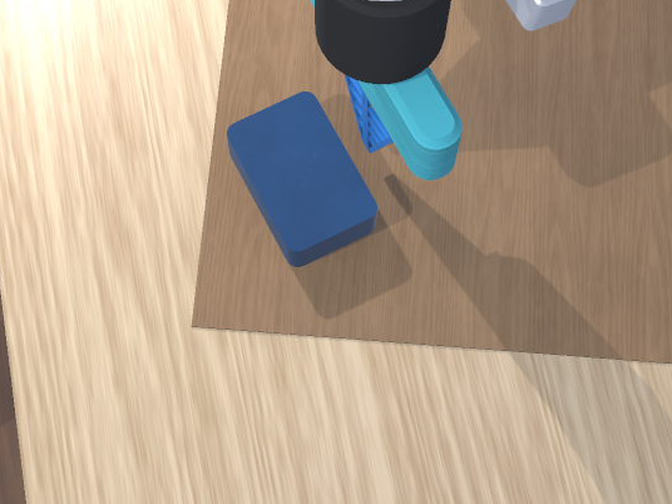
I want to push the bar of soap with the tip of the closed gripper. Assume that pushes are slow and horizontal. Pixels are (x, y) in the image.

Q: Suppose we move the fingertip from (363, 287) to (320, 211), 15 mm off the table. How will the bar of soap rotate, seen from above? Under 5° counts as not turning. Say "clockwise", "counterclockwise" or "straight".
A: straight
